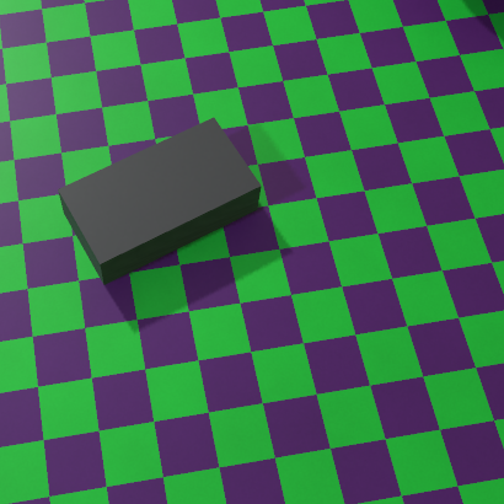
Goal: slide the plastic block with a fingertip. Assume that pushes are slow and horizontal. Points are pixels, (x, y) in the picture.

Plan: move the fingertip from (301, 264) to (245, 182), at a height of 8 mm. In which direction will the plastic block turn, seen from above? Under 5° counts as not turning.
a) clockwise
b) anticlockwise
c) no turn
b
